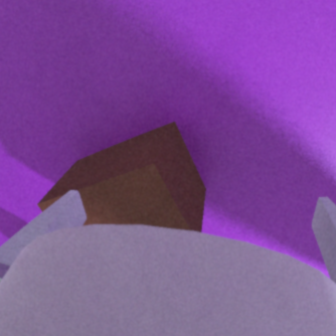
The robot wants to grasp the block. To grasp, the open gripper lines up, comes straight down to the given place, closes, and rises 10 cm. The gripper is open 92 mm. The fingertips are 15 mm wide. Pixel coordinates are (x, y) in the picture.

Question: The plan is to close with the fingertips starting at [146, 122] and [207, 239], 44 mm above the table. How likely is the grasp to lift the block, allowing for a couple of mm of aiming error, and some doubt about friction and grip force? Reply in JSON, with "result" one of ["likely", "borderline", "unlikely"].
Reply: {"result": "likely"}
